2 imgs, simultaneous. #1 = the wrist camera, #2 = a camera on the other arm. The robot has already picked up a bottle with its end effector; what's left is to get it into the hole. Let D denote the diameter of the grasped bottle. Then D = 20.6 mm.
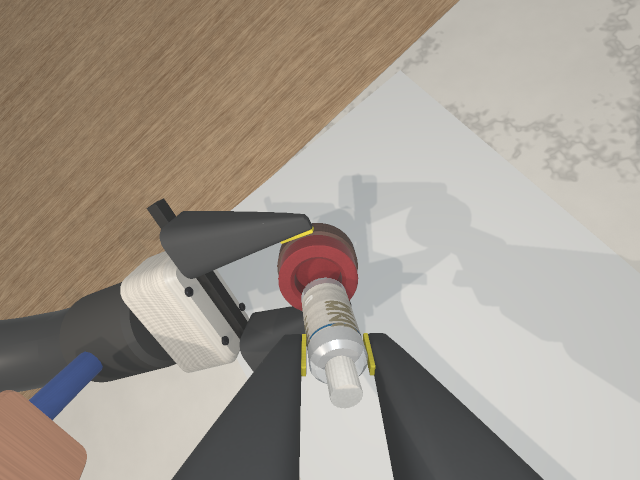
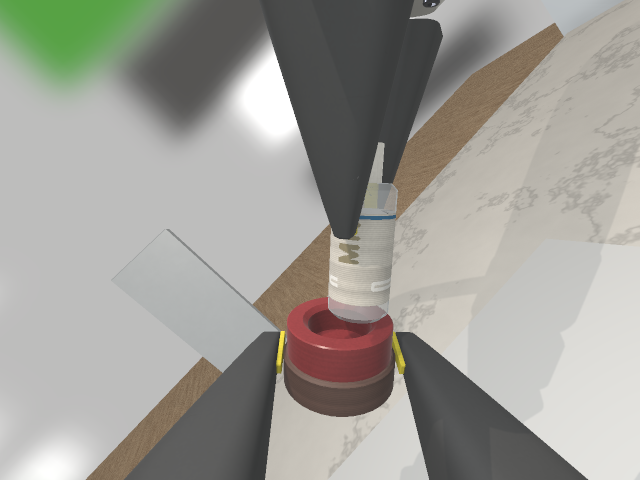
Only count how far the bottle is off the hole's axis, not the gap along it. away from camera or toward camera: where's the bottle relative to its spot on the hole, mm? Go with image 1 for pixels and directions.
away from camera, 6 mm
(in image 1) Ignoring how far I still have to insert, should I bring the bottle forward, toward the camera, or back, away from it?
I should bring it forward.
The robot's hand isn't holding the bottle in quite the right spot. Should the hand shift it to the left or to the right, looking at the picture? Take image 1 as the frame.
It should shift it to the left.
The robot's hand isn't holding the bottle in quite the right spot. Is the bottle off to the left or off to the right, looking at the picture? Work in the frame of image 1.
It's off to the right.
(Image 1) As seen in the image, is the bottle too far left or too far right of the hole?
Too far right
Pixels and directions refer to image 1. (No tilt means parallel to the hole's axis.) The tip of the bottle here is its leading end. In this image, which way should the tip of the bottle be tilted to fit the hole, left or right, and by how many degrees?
Right, 5.0 degrees
